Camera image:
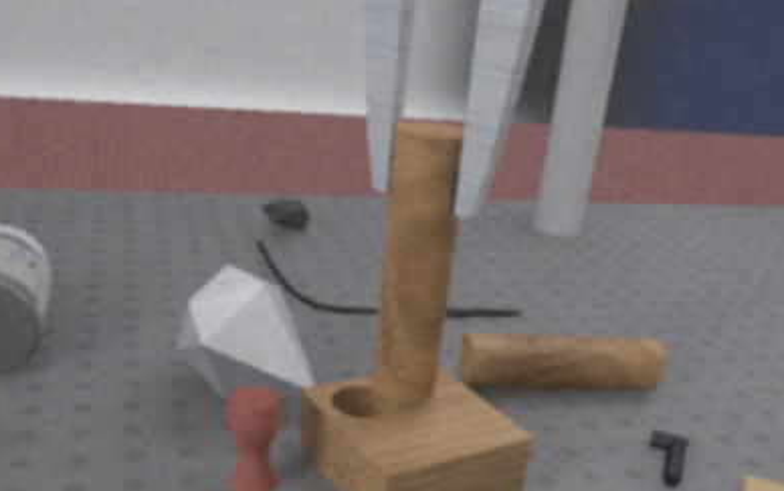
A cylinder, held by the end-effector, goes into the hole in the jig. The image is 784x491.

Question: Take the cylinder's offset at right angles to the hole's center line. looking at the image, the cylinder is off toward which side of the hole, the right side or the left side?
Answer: the right side
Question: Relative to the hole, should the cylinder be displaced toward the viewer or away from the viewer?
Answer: Toward the viewer
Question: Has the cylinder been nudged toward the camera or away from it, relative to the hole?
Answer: Away from it
